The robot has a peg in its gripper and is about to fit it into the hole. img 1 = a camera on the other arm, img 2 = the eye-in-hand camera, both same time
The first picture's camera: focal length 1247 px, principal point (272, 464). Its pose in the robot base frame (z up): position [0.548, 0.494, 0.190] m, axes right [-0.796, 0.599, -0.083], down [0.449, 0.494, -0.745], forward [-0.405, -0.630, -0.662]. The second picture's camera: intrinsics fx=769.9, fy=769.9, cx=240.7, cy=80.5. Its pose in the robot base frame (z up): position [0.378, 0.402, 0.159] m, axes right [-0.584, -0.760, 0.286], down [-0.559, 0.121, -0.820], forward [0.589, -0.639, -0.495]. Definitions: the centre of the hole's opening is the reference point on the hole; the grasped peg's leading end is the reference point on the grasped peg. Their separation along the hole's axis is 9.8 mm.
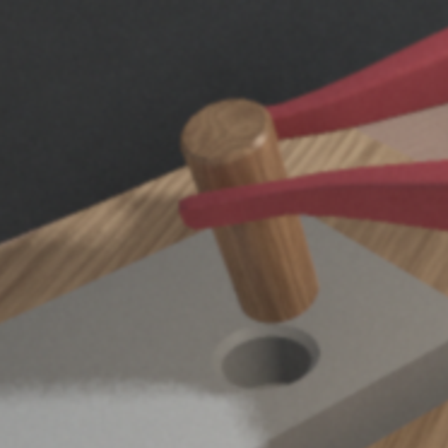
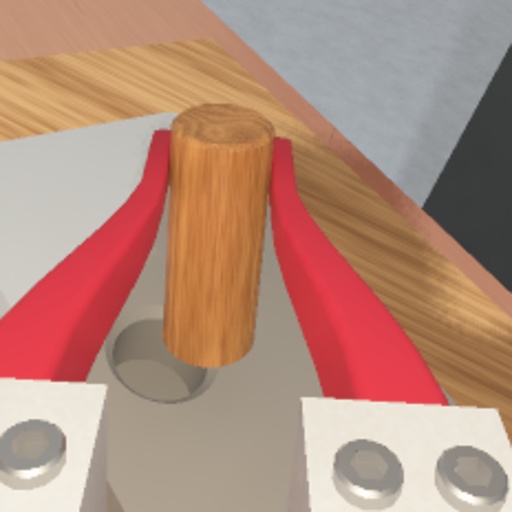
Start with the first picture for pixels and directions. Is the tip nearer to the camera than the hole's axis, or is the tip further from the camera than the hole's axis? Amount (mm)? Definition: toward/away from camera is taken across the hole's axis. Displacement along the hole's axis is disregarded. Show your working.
The first picture: tip at (279, 295), hole at (265, 355)
The second picture: tip at (208, 337), hole at (163, 351)
Let g be the gap along the axis, d the offset away from the first picture's camera, and s the offset to the right in the first picture
s ≈ 3.8 mm
In the first picture it looks 11.3 mm out along the axis: 0.8 g + 0.59 d - 0.01 s = 11.3
In the second picture it looks 6.6 mm across the axis (right is positive): 0.96 d + 0.26 s = 6.6
Solving: g = 9.9 mm, d = 5.8 mm
Answer: further, 5.8 mm
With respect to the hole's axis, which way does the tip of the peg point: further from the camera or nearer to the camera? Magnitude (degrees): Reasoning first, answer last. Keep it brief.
If it were straight, the peg would be seen about 56° from end-on
It's seen about 45° from end-on
Its tail end leans 56 - 45 = 11° nearer to the camera, so its tip points further from the camera
Answer: further, 11°
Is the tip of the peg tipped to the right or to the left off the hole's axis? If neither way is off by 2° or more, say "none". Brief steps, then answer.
Tip at (279, 295)
30 mm back along its center line: (241, 179)
If it were straight, that would be at (266, 154)
The difference has a component of 27.4 px to the left
At about 5.68 px/mm, that's 27.4 / 5.68 = 4.8 mm
Its tail end leans asin(4.8 / 30) = 9° that way, so its tip points to the right
Answer: right
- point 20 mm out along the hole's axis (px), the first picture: (256, 268)
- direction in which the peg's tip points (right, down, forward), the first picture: [0.23, 0.57, 0.79]
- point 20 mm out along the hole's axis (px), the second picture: (190, 274)
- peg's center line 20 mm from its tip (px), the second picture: (215, 240)
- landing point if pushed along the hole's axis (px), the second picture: (194, 373)
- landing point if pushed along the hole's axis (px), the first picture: (283, 336)
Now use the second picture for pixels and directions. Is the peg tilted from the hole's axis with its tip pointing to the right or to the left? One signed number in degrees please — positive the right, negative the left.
14
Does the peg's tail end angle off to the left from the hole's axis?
yes
